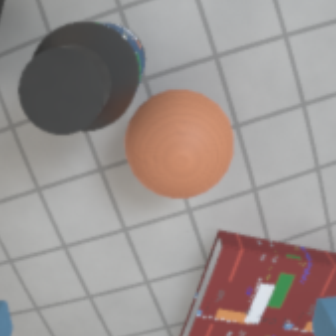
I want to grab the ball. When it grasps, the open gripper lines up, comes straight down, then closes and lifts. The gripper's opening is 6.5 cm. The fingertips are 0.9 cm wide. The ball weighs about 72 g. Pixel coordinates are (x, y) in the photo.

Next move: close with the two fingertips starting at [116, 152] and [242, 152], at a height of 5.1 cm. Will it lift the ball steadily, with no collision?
No
